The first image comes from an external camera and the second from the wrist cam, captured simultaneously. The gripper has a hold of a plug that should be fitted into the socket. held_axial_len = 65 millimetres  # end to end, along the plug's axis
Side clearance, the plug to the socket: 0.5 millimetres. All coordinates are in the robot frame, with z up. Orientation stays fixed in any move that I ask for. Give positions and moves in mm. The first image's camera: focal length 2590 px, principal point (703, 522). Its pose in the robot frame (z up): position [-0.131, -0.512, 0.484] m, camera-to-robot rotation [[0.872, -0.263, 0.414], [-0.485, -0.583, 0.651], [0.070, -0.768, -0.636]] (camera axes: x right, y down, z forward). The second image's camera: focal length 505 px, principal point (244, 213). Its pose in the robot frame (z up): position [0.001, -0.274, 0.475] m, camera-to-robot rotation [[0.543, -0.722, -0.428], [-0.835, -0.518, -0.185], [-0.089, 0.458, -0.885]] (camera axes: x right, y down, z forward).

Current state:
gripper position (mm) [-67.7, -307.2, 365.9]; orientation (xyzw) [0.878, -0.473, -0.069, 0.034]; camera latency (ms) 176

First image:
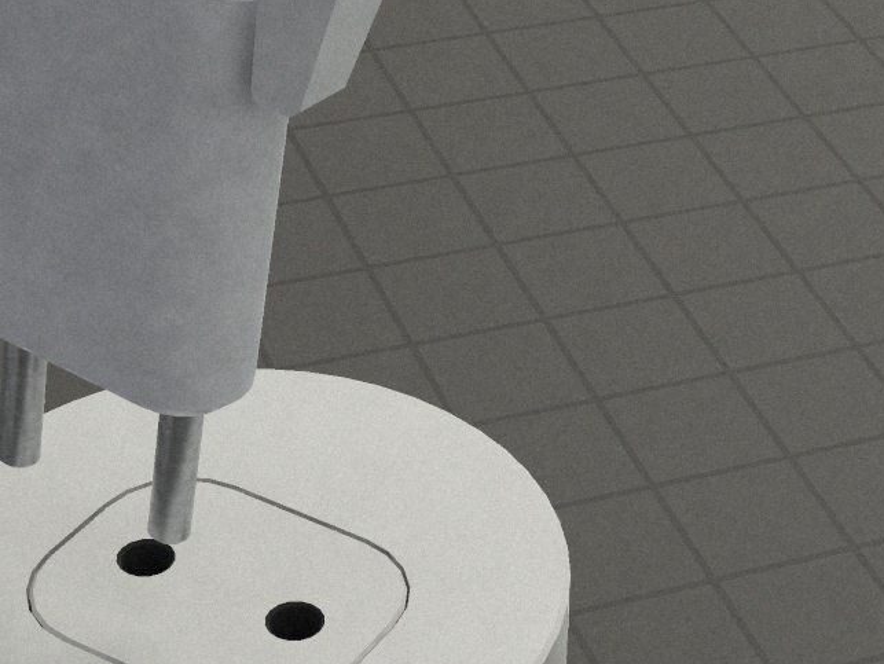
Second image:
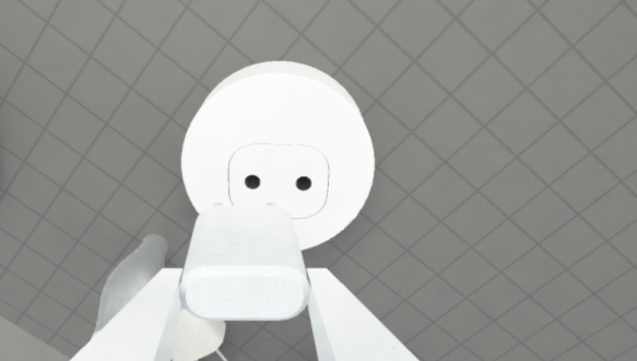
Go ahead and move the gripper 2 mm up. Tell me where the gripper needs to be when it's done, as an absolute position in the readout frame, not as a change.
[-67.7, -307.2, 367.9]

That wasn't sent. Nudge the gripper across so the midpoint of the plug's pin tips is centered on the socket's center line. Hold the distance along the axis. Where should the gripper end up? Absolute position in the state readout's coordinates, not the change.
[-57.2, -314.1, 365.9]
